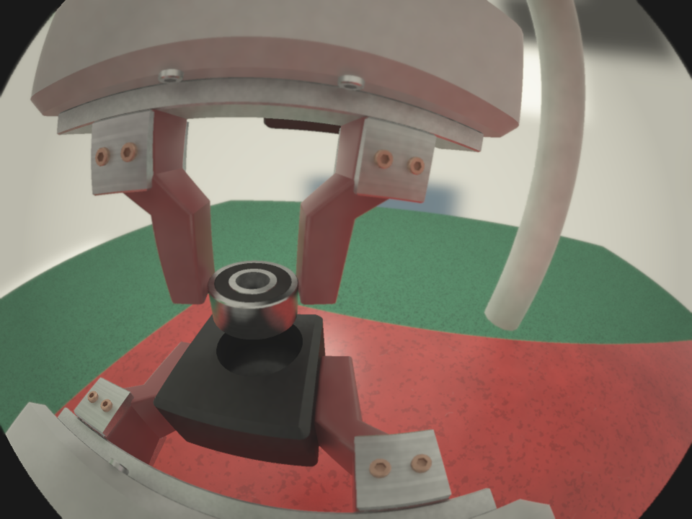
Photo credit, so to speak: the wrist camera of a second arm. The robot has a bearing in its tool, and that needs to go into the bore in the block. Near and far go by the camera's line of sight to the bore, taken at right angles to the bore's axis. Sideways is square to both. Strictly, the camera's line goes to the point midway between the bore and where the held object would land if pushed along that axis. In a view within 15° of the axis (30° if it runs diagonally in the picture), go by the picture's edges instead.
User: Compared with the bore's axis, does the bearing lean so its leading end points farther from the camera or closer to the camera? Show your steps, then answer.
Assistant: If it were straight, the bearing would be seen about 58° from end-on
It's seen about 54° from end-on
Its rear end leans 58 - 54 = 4° closer to the camera, so its leading end points farther from the camera
Final answer: farther
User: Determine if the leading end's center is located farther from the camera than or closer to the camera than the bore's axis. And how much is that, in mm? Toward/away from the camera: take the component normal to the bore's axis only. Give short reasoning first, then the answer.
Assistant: Leading end at (254, 309), bore at (258, 342)
Gap along the axis ≈ 8.1 mm
Pushed straight in, it lands at (259, 331)
Its miss has a component of 11.0 px farther from the camera
Scale that way ≈ 2.03 px/mm
Offset = 11.0 / 2.03 = 5.4 mm
Final answer: farther, 5.4 mm
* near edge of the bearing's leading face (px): (262, 339)
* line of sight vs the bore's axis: 50°
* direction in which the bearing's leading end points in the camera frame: [-0.14, 0.91, 0.40]
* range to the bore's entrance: 7.4 cm
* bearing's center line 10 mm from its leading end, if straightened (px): (248, 279)
